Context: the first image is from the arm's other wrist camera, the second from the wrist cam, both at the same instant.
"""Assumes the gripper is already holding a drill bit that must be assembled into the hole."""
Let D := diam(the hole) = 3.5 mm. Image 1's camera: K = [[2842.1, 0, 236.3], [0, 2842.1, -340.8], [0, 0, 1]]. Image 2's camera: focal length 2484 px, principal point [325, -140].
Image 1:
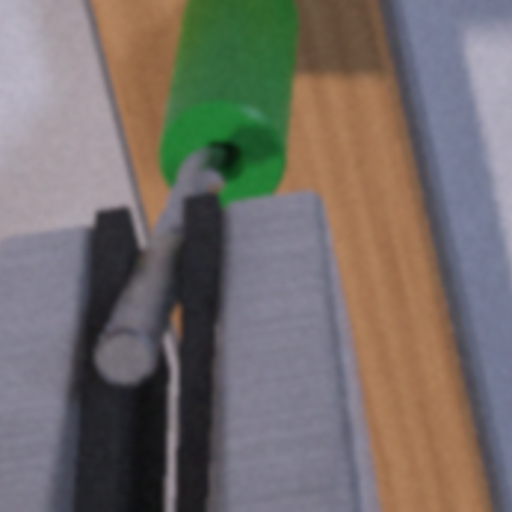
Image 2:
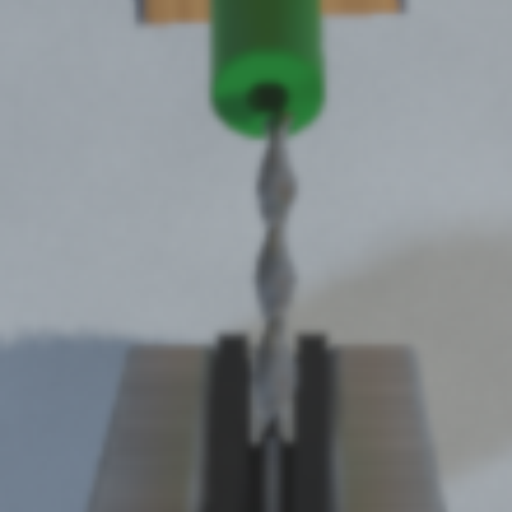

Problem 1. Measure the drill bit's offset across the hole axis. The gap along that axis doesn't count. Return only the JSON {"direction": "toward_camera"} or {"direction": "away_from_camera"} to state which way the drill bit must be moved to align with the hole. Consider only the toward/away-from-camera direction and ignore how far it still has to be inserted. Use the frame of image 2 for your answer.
{"direction": "toward_camera"}
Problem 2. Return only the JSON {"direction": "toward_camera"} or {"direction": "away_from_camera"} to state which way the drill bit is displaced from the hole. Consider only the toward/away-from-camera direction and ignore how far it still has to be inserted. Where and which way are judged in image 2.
{"direction": "away_from_camera"}
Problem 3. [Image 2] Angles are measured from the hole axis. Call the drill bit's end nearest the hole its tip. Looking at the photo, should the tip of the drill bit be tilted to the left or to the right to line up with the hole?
To the left.
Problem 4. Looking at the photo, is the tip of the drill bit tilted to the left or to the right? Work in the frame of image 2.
To the right.
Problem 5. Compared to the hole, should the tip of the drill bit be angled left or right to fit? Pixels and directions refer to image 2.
Left.
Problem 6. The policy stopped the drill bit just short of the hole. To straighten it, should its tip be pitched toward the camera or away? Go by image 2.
Its tip should be pitched away from the camera.
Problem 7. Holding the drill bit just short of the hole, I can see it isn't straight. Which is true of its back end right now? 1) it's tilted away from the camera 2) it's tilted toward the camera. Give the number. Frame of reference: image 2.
1
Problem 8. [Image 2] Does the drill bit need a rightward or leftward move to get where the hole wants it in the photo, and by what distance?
Leftward, 0.8 mm
